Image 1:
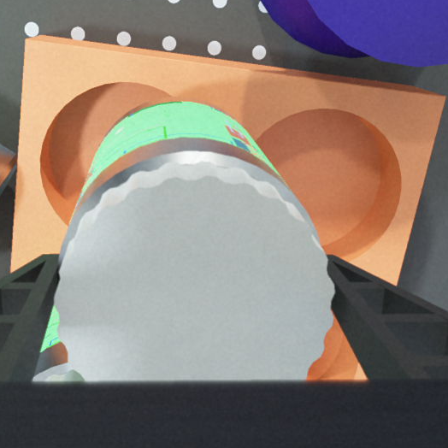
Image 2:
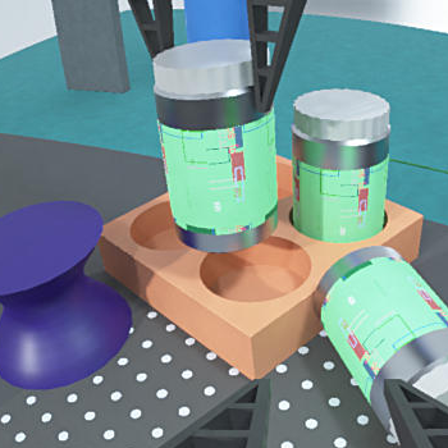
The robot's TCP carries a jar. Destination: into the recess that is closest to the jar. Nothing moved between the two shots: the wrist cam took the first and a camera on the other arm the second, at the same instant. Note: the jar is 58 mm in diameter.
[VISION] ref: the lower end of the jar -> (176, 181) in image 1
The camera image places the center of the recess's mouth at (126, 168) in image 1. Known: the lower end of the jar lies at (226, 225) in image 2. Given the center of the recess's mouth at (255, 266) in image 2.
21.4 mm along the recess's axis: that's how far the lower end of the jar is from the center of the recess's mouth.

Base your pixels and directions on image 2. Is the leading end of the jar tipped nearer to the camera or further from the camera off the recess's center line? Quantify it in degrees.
0 degrees
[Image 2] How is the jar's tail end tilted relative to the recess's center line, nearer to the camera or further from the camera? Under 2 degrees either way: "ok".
ok
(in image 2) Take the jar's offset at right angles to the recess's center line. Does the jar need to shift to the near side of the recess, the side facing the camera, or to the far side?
near
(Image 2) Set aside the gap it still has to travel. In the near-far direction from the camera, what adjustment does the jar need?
Move it nearer the camera.
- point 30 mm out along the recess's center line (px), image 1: (122, 190)
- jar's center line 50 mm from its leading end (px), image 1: (183, 229)
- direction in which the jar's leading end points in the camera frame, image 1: [-0.03, -0.31, 0.95]
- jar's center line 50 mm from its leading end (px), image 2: (218, 144)
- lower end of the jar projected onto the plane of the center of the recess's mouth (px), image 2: (230, 256)
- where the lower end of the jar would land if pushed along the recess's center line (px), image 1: (174, 166)
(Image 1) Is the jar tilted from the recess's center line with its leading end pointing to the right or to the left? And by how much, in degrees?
0 degrees
